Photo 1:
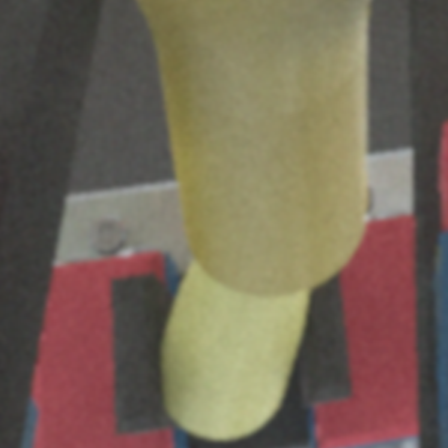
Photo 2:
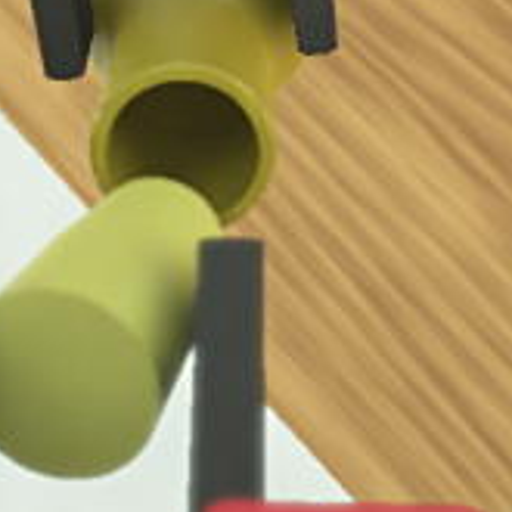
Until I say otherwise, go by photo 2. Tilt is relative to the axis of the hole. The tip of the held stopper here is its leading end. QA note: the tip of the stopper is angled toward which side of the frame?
Right
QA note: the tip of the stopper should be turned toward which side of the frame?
Left
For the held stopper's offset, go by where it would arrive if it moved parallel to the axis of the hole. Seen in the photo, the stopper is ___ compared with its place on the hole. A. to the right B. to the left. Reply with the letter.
B
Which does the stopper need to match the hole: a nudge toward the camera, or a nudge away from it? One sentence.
It needs a nudge toward the camera.
